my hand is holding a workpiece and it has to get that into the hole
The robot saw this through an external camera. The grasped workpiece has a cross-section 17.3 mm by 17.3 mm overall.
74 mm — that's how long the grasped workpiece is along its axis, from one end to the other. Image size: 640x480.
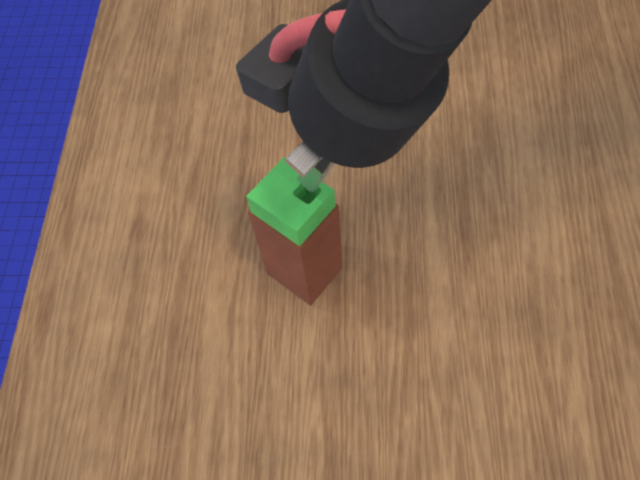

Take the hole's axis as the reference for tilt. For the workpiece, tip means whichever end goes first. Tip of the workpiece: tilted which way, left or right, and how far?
15° to the left
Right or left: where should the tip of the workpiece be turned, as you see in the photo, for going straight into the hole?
right
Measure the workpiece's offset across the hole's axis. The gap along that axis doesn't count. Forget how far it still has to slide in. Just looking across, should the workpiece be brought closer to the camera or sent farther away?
closer
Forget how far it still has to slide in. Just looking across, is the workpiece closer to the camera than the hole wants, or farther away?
farther away
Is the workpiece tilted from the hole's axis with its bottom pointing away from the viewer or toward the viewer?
Away
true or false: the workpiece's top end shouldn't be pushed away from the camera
false
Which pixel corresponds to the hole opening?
(307,191)
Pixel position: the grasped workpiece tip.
(310,178)
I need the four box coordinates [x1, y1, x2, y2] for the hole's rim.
[291, 178, 322, 205]
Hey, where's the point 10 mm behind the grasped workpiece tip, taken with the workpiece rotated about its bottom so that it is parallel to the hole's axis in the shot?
(309,171)
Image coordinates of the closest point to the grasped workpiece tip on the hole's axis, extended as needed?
(306,183)
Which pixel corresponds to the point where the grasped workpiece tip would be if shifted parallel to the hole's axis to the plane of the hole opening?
(311,186)
